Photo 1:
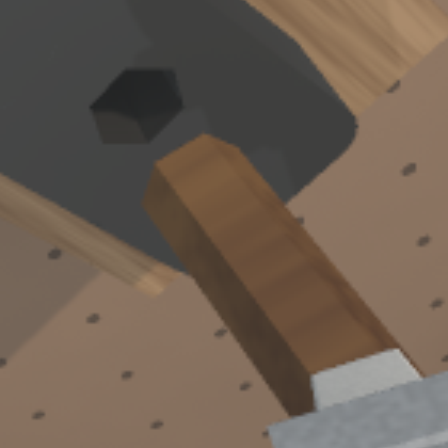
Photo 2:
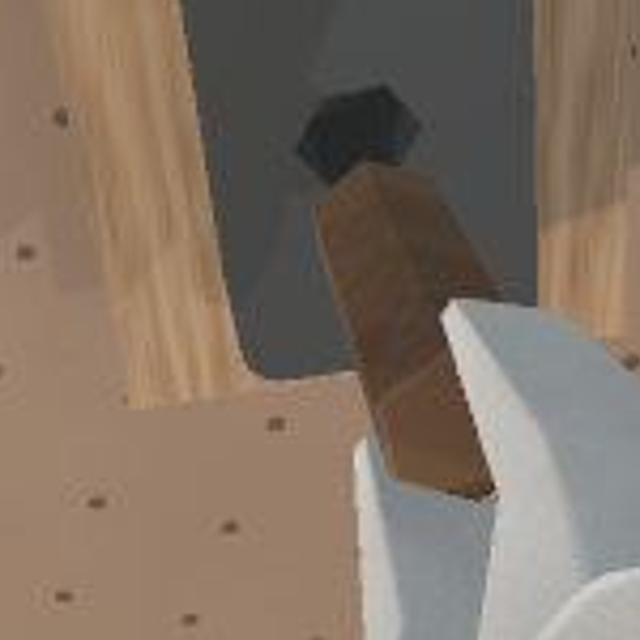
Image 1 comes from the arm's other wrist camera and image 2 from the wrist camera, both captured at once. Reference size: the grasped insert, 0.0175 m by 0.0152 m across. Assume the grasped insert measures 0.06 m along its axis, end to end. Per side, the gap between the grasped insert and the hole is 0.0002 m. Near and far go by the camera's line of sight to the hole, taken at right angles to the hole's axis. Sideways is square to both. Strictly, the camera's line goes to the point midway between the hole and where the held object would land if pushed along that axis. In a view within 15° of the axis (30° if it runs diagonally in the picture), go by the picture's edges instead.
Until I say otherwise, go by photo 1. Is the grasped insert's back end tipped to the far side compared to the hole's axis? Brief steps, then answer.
Tip at [186, 173]
30 mm back along its center line: [284, 302]
If it were straight, that would be at [255, 297]
The difference has a component of 20.2 px to the far side
At about 4.29 px/mm, that's 20.2 / 4.29 = 4.7 mm
Its back end leans asin(4.7 / 30) = 9° that way, so its tip points to the near side
So: Yes

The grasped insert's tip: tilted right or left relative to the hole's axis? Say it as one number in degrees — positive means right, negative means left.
-6

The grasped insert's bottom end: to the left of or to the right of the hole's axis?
Right
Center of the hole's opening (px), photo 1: [137, 107]
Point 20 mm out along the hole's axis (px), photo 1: [173, 173]
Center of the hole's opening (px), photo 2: [357, 139]
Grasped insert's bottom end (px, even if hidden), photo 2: [375, 218]
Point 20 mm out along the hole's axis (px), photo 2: [387, 205]
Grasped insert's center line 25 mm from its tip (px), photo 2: [405, 289]
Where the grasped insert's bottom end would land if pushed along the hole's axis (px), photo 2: [342, 142]
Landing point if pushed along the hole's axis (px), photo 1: [145, 98]
